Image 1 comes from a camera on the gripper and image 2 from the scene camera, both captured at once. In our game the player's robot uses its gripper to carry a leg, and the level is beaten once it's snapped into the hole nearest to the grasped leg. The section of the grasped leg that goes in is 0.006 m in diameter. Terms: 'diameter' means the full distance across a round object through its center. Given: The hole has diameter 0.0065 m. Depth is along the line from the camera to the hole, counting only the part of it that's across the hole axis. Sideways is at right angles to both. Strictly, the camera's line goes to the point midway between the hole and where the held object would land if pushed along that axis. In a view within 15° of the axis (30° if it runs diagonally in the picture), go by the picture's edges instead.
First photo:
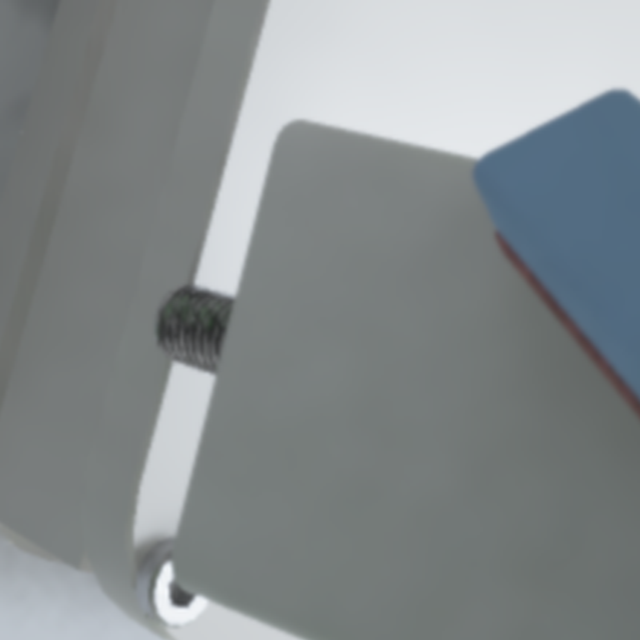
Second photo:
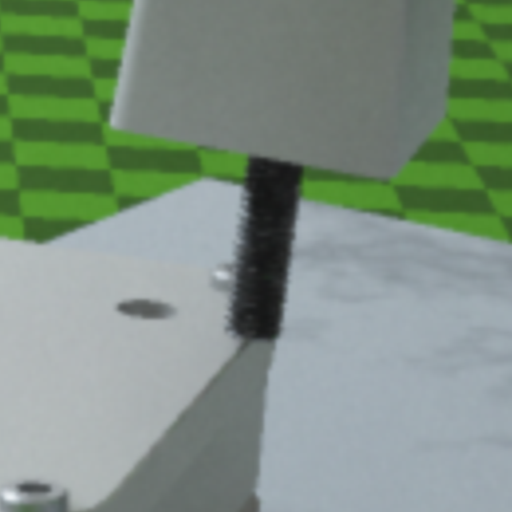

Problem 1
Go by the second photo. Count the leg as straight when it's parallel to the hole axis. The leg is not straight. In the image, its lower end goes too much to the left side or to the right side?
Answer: left
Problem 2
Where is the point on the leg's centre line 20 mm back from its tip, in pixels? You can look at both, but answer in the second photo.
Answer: (278, 141)
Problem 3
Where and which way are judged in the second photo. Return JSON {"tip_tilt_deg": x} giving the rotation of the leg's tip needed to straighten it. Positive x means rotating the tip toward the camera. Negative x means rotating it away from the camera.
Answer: {"tip_tilt_deg": 2}
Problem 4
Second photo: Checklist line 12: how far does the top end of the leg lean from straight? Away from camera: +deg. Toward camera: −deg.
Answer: -2°
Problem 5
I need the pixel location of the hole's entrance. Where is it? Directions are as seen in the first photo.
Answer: (273, 426)
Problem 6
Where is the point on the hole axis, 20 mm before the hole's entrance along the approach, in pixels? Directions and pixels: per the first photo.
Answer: (468, 504)
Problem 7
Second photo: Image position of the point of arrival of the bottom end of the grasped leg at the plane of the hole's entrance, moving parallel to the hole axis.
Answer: (251, 342)
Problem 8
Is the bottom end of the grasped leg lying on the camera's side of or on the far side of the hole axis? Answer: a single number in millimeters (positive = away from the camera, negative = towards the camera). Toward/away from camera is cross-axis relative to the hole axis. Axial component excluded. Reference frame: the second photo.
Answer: -9
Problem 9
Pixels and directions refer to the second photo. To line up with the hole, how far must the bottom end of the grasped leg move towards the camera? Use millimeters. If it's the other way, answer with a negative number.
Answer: -9
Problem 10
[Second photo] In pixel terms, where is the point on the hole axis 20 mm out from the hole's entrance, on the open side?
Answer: (162, 117)
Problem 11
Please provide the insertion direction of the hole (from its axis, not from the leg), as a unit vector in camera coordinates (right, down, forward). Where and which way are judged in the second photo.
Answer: [-0.06, 0.92, 0.38]
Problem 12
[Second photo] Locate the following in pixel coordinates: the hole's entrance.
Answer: (147, 309)
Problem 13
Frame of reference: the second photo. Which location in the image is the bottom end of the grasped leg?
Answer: (252, 333)
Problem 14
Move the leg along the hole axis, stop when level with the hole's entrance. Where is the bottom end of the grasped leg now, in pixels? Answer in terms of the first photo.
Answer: (176, 320)
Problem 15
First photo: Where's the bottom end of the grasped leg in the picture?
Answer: (184, 322)
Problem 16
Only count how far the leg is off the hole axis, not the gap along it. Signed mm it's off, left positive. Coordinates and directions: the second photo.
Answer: -11 mm
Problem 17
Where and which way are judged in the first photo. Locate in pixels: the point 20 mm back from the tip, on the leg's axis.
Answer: (368, 380)
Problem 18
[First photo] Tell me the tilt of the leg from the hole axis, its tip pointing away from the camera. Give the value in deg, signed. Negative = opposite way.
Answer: 3
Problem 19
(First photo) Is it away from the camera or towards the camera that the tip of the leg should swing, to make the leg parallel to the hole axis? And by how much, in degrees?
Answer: 3° towards
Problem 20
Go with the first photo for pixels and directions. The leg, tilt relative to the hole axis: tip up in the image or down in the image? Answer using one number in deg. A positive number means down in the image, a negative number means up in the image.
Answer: 1
